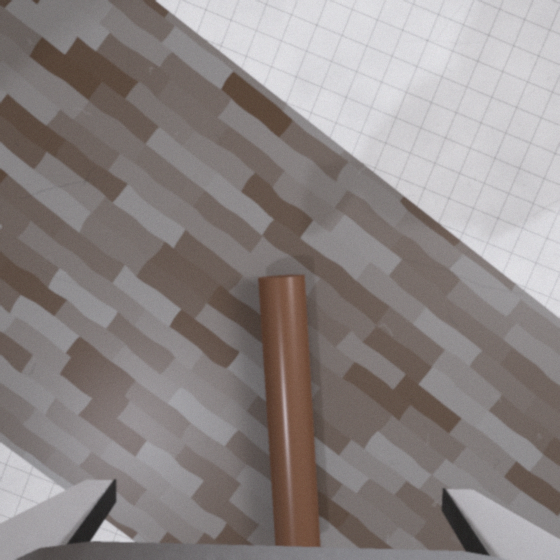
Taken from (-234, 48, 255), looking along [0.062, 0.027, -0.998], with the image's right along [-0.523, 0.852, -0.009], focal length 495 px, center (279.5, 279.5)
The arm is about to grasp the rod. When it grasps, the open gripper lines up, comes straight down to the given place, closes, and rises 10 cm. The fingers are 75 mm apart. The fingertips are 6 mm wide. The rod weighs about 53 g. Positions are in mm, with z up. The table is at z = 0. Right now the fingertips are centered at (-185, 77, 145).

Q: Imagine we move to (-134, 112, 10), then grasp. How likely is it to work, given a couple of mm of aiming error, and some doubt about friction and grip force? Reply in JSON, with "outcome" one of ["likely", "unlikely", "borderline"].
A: {"outcome": "likely"}
